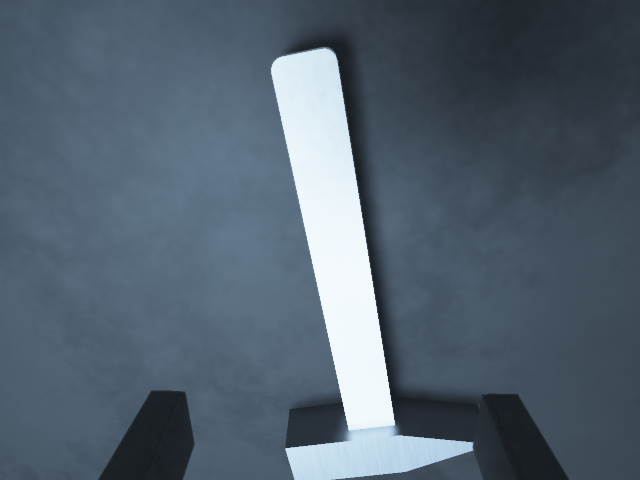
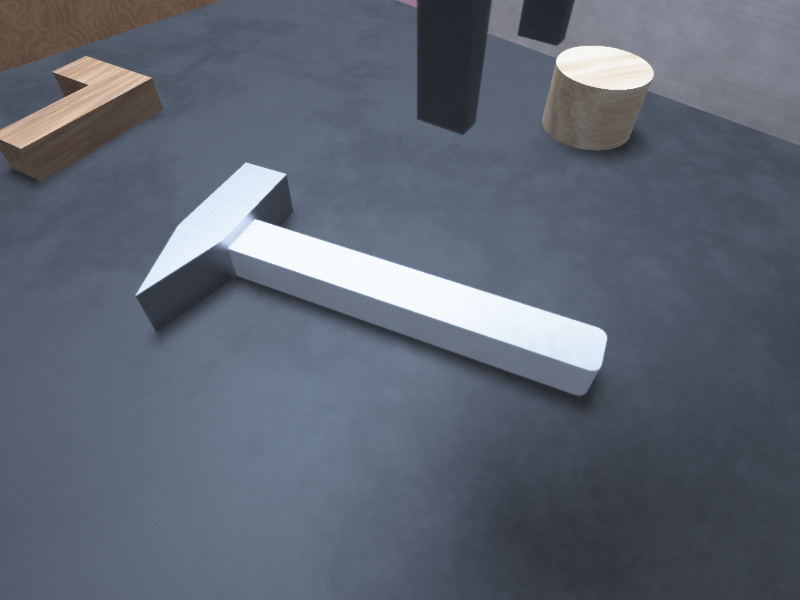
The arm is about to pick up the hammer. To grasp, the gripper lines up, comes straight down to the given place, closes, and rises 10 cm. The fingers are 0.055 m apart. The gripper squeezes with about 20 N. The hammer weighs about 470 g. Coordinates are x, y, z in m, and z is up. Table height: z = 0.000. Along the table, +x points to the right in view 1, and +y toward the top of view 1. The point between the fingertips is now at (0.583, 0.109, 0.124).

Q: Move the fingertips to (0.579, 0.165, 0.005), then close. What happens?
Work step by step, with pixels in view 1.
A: Open fingertips: (250, 65) and (395, 64)
Their height above the table: 0.005 m
Way in: clear.
The fingers overlap it by 0.014 m from their tips.
Width at the pads: 0.024 m
Once gripped, the pads press on it about 5° from head-on.
Weight: about 470 g
Center of mass: (365, 421), 0.176 m horizontally from the middle of where it's gripped
That's more twist than the pads can resist.
Answer: It swings in the fingers, since they grip too far from its center of mass.

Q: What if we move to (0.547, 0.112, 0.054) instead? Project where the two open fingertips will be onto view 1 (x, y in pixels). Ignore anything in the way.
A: (141, 248) and (306, 248)

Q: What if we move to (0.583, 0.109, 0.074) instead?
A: (238, 287) and (427, 287)
